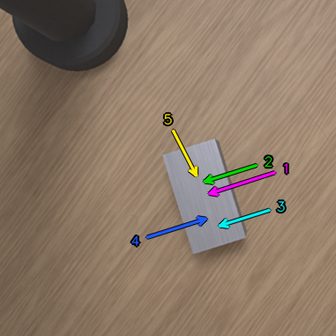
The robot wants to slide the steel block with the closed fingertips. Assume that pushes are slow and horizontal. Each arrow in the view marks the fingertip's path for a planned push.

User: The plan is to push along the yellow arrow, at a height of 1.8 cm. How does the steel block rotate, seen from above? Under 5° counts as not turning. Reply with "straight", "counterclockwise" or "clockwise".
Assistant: straight
